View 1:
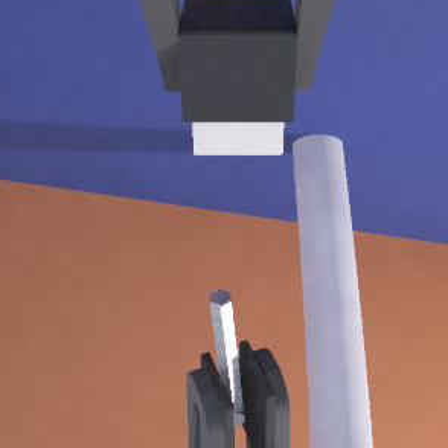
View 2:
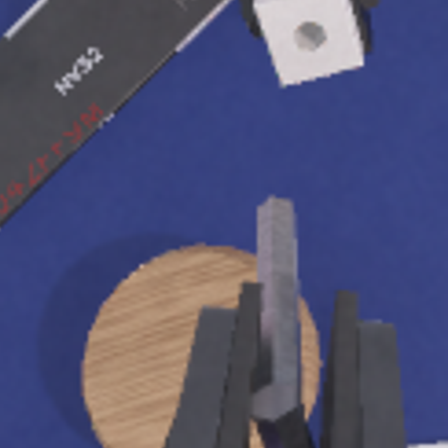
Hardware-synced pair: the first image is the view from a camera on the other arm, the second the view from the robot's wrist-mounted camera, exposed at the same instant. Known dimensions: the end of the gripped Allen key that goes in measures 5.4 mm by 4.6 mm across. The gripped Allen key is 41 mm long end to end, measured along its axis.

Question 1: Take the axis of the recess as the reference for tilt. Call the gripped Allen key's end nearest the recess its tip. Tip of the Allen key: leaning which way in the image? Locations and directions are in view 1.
Left

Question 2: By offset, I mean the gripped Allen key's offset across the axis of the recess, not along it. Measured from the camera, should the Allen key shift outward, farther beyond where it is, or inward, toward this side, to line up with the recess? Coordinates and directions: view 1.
Inward

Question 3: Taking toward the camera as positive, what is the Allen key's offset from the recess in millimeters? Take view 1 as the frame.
-3.3 mm

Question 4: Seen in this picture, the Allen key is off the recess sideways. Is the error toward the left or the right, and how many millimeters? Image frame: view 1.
Toward the left, 4.2 mm

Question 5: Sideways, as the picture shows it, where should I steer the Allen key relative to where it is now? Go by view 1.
Further right

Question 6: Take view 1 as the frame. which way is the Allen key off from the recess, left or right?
left
